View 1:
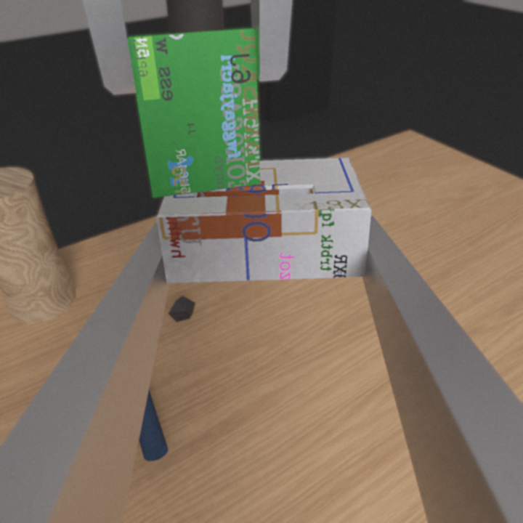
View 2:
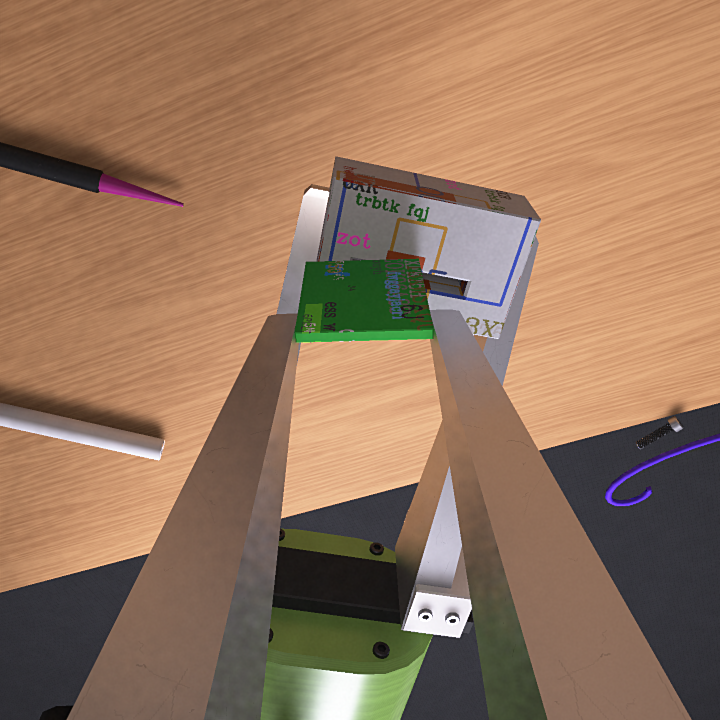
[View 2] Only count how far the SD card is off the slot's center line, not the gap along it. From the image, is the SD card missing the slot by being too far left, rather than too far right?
Yes
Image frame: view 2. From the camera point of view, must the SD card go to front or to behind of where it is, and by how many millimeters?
To behind, 5 mm
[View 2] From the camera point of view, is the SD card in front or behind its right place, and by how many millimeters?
In front, 5 mm
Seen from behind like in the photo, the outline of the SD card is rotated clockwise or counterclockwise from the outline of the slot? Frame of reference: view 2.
counterclockwise
